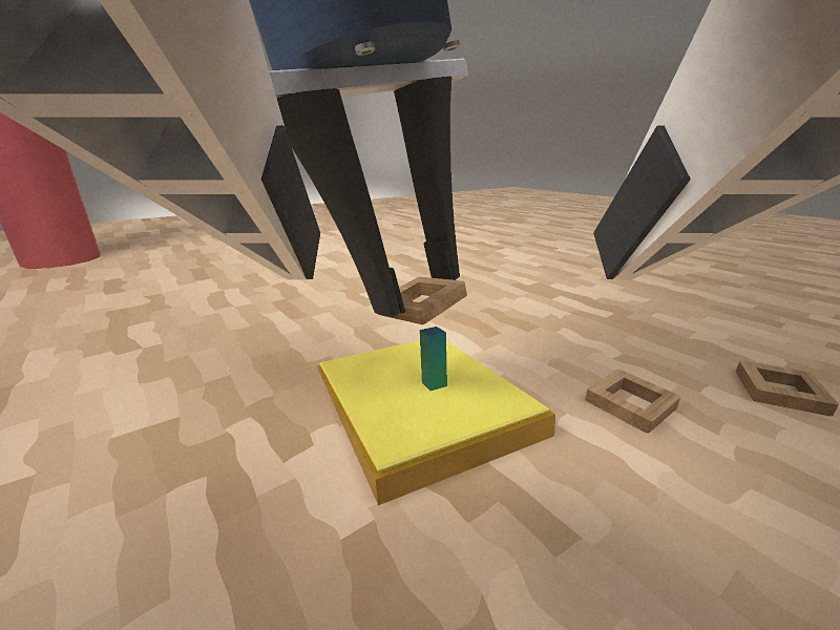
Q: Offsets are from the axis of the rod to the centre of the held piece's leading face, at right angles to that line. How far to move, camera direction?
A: 2.8 mm toward the camera.
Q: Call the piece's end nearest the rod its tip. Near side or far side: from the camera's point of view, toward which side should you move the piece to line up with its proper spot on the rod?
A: Near side
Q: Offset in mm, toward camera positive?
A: -2.8 mm
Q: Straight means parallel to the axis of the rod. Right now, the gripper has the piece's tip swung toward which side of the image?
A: Right
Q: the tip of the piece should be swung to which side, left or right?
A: left
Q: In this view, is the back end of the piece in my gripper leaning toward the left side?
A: Yes
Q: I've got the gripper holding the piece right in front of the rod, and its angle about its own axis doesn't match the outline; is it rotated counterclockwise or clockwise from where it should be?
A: It's rotated 19° counterclockwise from where it should be.
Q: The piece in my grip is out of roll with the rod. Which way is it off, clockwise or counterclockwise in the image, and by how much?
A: Counterclockwise, by 19°.
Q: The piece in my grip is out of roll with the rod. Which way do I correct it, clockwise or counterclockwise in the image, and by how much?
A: Clockwise, by 19°.
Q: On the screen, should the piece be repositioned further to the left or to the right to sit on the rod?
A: It should be repositioned further to the right.
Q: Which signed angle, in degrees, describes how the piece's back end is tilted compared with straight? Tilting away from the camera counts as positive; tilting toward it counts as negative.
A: -6°
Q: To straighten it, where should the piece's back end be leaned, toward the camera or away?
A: It should be leaned away from the camera.
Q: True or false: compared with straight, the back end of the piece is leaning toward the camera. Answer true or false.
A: true
